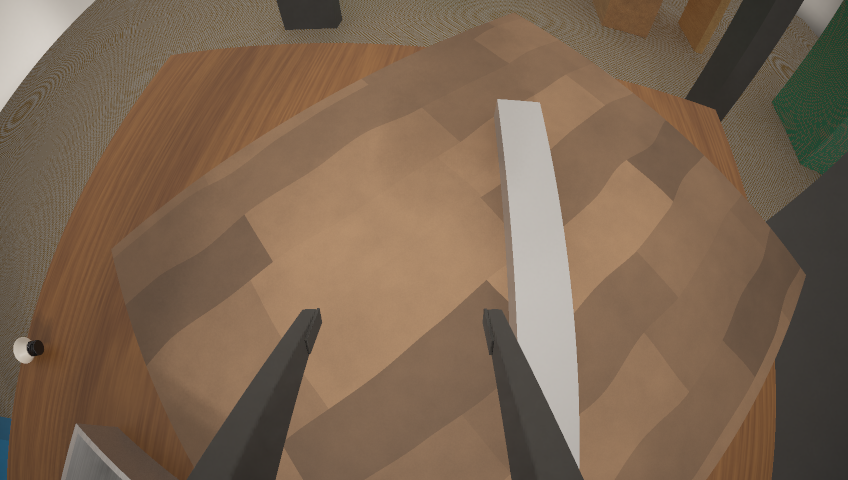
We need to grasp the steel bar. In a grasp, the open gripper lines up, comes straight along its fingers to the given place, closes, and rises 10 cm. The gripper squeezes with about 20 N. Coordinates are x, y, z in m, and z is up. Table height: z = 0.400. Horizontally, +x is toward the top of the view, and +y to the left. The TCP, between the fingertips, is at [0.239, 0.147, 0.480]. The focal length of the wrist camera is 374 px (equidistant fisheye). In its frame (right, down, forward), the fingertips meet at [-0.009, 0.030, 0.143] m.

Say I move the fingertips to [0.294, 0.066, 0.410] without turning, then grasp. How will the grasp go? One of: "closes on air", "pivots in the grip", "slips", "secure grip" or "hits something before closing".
secure grip

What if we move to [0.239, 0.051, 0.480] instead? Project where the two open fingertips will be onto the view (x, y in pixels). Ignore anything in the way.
[560, 313] and [682, 303]

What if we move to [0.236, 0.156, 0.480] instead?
[297, 322] and [458, 324]

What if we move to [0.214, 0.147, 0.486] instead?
[312, 375] and [488, 377]

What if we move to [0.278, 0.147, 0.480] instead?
[330, 228] and [477, 226]
